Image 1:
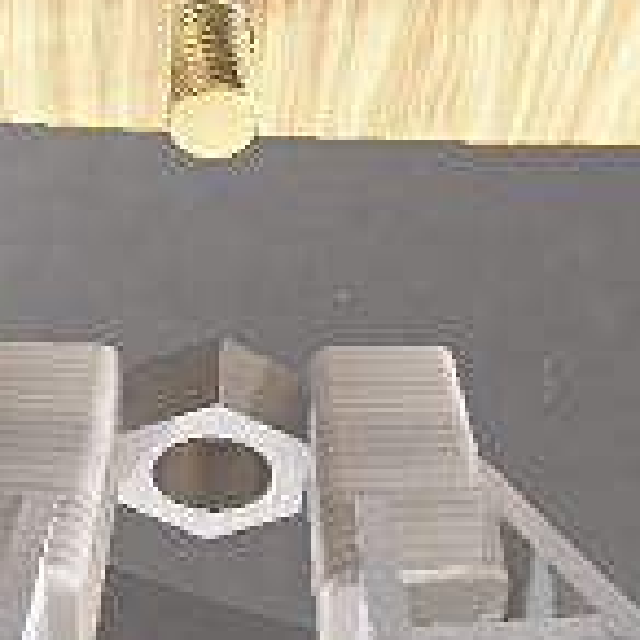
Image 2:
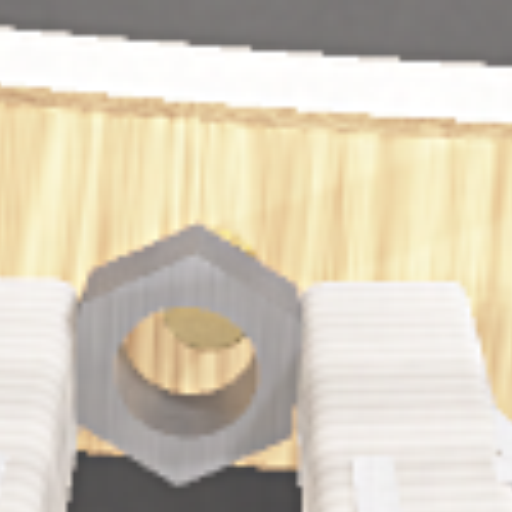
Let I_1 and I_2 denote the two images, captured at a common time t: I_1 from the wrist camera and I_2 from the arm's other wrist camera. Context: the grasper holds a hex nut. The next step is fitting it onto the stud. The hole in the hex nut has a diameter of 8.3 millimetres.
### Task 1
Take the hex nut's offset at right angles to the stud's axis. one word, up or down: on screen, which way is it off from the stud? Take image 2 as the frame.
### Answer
up
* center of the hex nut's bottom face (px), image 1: [214, 405]
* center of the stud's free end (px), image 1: [212, 125]
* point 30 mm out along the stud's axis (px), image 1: [211, 408]
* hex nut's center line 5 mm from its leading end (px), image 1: [212, 456]
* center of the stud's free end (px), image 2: [209, 305]
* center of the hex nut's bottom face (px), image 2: [190, 333]
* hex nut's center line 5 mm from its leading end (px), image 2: [187, 362]
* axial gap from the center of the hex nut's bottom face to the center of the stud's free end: 26.4 mm
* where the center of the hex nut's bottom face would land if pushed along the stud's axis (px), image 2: [207, 251]
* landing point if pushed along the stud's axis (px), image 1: [214, 164]
